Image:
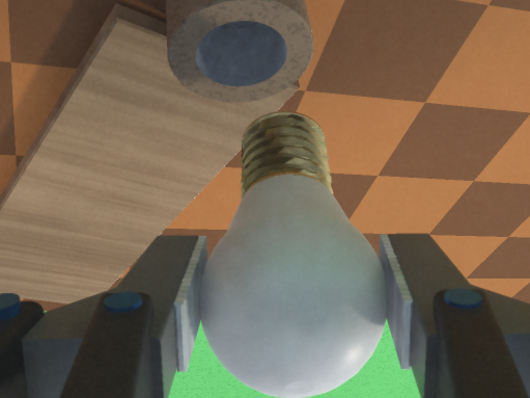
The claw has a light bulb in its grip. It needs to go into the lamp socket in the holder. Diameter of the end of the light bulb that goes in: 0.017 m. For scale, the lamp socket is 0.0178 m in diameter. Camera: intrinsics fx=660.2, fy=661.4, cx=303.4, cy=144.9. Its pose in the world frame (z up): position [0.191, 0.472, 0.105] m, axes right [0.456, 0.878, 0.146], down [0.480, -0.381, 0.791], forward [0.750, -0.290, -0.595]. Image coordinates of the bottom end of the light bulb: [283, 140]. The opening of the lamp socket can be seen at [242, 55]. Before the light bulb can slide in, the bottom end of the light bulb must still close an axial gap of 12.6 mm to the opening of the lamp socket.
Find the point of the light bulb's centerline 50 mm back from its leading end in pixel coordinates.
[299, 383]
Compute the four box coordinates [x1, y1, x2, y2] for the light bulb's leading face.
[244, 111, 321, 166]
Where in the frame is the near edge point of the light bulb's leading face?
[280, 111]
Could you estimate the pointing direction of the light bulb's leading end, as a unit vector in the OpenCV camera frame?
[-0.07, -0.71, 0.70]
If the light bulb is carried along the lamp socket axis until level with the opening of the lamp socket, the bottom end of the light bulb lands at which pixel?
[275, 92]
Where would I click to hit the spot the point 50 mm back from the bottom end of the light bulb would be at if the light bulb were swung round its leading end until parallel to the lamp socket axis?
[324, 397]
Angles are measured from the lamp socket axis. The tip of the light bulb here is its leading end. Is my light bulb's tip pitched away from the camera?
Yes.
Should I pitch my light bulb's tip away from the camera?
No.
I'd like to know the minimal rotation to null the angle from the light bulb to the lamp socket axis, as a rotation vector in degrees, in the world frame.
[0, 9, 0]
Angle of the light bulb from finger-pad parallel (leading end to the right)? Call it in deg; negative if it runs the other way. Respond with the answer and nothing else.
-3.0
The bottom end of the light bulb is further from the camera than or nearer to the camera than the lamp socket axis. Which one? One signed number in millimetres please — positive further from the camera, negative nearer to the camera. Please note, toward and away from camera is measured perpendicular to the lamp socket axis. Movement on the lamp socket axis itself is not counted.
+12.2
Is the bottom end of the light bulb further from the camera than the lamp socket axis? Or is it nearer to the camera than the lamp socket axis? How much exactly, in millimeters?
further, 12.2 mm
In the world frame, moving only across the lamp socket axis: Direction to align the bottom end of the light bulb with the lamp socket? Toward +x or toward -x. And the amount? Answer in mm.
-x, 13.4 mm
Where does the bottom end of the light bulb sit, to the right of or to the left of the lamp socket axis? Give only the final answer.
right
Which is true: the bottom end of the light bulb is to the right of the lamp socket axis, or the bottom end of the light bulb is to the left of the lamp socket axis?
right
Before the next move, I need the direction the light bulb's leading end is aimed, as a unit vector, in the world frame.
[0.15, 0.01, -0.99]
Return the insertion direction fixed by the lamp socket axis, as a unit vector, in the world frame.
[0.00, 0.00, -1.00]
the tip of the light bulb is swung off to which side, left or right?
right
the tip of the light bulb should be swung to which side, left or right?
left
